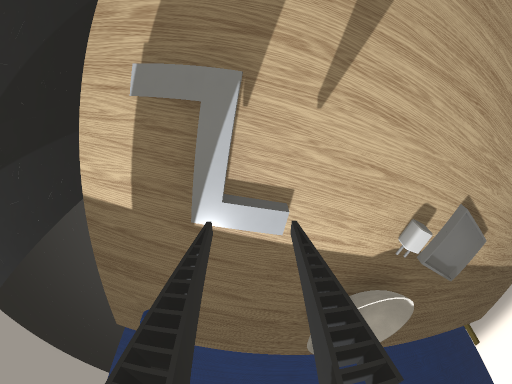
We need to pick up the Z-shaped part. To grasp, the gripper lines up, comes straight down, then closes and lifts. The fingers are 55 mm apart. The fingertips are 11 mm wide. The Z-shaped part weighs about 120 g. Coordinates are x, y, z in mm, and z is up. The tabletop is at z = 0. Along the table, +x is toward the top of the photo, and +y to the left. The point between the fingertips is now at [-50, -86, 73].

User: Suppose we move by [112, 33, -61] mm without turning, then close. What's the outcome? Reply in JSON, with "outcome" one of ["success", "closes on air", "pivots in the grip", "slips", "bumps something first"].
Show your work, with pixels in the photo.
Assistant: Open fingertips: [176, 66] and [244, 61]
Their height above the table: 12 mm
Way in: a finger hits the Z-shaped part at [171, 64].
Answer: {"outcome": "bumps something first"}

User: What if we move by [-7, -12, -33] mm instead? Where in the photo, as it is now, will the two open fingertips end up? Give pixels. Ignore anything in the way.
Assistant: [232, 211] and [297, 210]

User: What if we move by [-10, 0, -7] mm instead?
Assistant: [215, 233] and [288, 232]

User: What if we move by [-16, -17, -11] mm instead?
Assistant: [238, 235] and [308, 234]

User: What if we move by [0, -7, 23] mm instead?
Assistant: [218, 250] and [307, 248]

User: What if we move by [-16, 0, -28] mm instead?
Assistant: [218, 223] and [284, 222]

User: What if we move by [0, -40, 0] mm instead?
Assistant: [270, 227] and [344, 224]

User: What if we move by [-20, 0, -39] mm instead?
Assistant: [220, 220] and [282, 219]

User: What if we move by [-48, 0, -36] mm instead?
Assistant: [222, 246] and [280, 245]
